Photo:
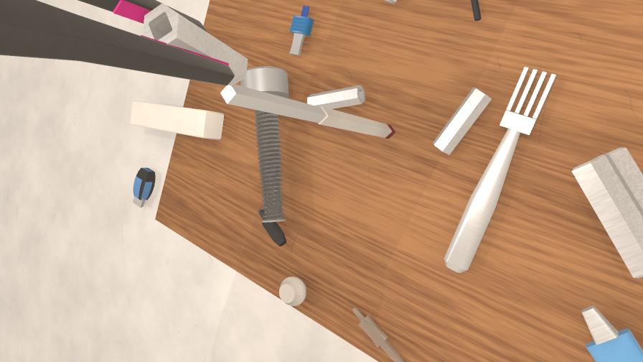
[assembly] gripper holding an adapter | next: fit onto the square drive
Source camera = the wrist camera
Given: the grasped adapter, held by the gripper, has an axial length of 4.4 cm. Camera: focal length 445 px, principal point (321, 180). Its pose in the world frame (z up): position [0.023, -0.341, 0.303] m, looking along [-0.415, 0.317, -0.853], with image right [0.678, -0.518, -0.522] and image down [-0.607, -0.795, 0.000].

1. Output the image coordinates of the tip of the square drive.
(228, 93)

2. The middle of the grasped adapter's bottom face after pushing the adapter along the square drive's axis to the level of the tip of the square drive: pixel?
(239, 70)

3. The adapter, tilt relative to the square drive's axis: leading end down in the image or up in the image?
down

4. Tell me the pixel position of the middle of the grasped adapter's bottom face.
(233, 68)

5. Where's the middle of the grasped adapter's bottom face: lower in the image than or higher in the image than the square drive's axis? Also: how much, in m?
higher, 0.0100 m

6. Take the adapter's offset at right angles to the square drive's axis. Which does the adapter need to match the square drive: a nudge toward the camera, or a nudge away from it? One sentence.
It needs a nudge away from the camera.

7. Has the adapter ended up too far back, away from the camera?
No

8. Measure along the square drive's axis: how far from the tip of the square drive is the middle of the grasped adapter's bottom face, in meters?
0.0038 m

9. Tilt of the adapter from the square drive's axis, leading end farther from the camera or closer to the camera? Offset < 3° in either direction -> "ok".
farther

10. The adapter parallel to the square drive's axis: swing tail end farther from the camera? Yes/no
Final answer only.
yes

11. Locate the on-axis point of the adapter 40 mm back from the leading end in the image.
(168, 31)

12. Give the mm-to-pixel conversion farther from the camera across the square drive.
1.8

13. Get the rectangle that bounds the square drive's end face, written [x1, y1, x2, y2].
[220, 82, 236, 104]

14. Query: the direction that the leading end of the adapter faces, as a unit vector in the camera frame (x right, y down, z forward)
[0.31, 0.04, 0.95]

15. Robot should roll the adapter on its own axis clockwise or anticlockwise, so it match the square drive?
anticlockwise

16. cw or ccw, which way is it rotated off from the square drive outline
cw

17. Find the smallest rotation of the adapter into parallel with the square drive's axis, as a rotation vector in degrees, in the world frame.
[-6, -12, 0]

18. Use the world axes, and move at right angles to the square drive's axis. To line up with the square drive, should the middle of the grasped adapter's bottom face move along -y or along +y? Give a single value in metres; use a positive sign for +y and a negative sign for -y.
-0.0029

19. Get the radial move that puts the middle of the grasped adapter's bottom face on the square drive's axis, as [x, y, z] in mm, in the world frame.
[-10.2, -2.9, 0.0]

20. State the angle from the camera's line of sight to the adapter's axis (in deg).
33°

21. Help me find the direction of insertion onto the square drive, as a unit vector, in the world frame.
[0.00, 0.00, -1.00]
